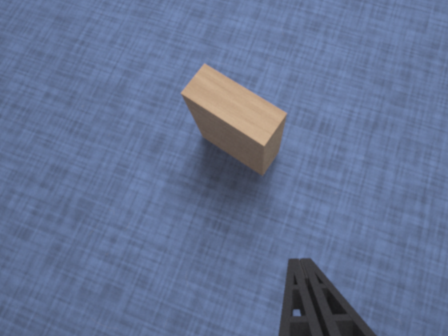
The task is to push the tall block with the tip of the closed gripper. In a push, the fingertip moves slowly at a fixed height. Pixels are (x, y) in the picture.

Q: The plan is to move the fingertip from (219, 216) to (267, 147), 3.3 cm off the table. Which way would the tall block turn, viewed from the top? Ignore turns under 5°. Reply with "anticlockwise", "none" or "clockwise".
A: anticlockwise
